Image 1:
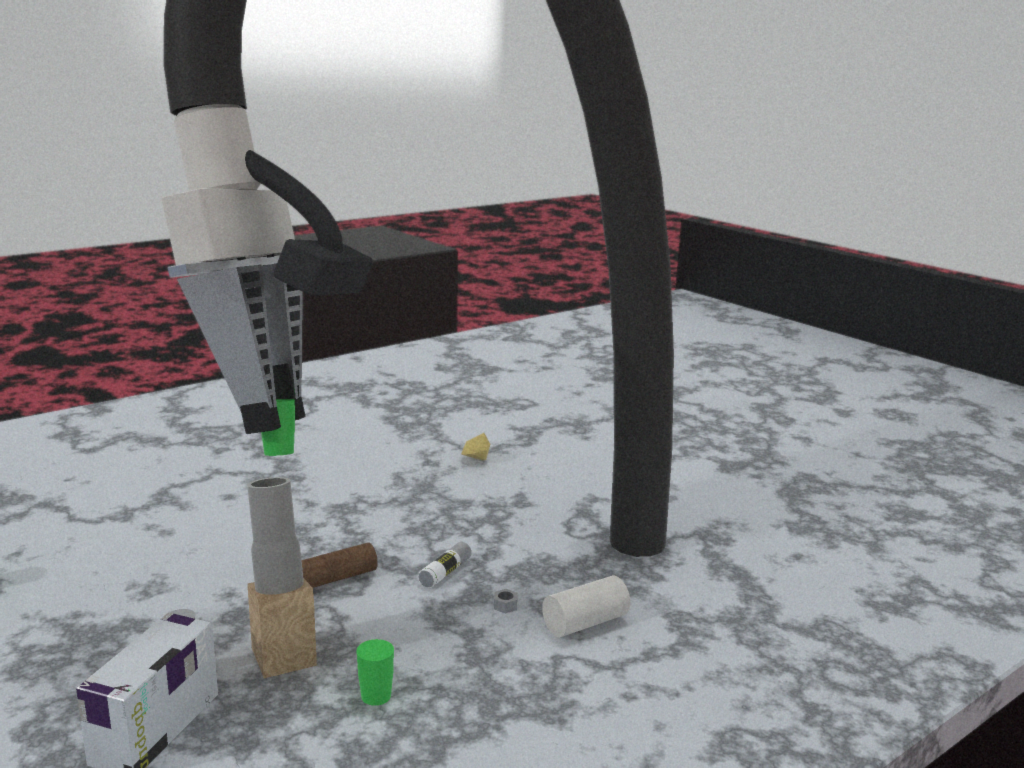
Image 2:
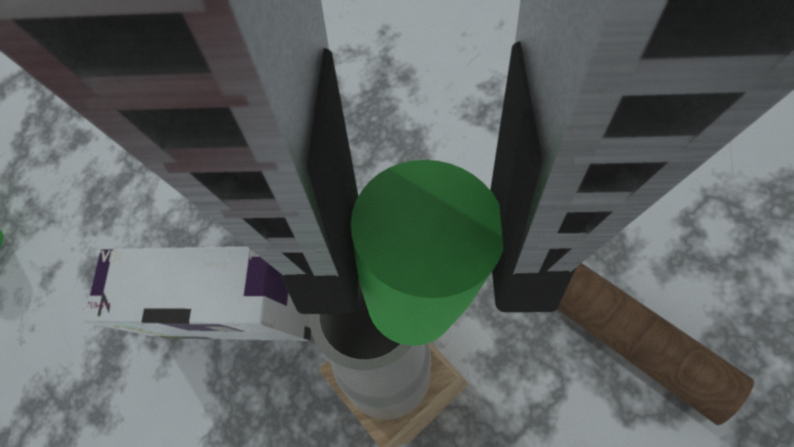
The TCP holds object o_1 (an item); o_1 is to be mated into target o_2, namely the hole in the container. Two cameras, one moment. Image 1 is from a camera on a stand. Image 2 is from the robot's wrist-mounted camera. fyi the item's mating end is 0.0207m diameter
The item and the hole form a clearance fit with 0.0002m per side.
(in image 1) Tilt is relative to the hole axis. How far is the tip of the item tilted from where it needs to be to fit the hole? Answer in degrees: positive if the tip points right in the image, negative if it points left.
-3°
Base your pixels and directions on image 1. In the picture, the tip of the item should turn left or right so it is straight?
right
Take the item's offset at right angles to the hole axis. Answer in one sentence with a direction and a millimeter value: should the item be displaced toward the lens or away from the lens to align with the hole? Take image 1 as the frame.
It should be displaced 8.0 mm toward the lens.
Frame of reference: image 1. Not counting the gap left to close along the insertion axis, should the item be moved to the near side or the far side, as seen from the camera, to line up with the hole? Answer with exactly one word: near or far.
near
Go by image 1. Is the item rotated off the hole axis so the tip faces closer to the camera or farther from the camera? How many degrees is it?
closer, 5 deg
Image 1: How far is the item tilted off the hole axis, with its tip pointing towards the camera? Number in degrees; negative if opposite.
5
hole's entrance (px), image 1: (268, 482)
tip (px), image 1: (279, 453)
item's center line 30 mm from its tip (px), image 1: (276, 405)
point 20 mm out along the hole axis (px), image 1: (265, 450)
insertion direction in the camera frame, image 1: [0.06, 0.99, 0.16]
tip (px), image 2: (412, 301)
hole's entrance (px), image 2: (366, 312)
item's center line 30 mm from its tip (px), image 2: (426, 232)
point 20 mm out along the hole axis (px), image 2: (355, 279)
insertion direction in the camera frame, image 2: [0.05, 0.46, 0.89]
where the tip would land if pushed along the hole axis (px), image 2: (414, 323)
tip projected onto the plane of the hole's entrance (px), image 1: (281, 478)
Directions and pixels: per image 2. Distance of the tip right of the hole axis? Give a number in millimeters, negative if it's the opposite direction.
10.0
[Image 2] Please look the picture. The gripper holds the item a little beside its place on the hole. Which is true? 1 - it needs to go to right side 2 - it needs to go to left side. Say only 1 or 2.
2
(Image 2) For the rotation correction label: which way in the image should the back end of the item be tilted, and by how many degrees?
Left, 6°
